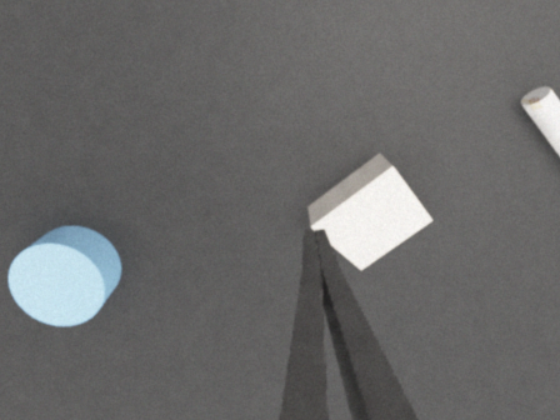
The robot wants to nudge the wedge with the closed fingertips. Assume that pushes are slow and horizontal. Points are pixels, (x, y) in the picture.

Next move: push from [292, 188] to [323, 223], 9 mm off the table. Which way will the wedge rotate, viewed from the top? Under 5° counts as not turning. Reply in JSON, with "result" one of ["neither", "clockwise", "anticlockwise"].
{"result": "anticlockwise"}
